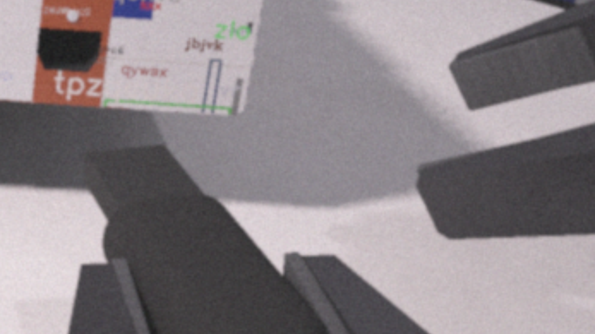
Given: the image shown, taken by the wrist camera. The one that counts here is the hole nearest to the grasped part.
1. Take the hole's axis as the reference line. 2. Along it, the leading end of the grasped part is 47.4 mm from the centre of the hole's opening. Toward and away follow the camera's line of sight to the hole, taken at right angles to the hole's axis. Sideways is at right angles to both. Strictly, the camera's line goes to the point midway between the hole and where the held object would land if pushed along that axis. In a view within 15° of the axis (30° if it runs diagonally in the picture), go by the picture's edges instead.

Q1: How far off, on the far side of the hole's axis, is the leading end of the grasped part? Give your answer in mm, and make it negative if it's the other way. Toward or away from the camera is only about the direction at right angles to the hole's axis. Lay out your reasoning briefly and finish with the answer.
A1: Leading end at (123, 173), hole at (68, 50)
Gap along the axis ≈ 47.4 mm
Pushed straight in, it lands at (83, 62)
Its miss has a component of 16.0 px further from the camera
Scale that way ≈ 4.66 px/mm
Offset = 16.0 / 4.66 = 3.4 mm
So: 3.4
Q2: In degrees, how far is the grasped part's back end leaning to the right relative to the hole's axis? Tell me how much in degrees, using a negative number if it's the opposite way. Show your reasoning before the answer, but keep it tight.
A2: Leading end at (123, 173)
30 mm back along its center line: (199, 283)
If it were straight, that would be at (164, 285)
The difference has a component of 33.6 px to the right
At about 8.05 px/mm, that's 33.6 / 8.05 = 4.2 mm
Its back end leans asin(4.2 / 30) = 8° that way, so its leading end points to the left
So: 8
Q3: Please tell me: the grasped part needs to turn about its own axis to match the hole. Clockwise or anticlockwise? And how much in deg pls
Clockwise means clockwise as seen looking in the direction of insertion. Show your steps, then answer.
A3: Across its leading end, its midline runs from (84, 177) to (162, 168)
Matched to the hole, that would run from (84, 173) to (162, 173)
So it's rolled about 7° anticlockwise
So: Clockwise, 7 deg
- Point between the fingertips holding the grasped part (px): (203, 284)
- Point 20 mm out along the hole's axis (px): (81, 89)
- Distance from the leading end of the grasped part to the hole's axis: 4.0 mm
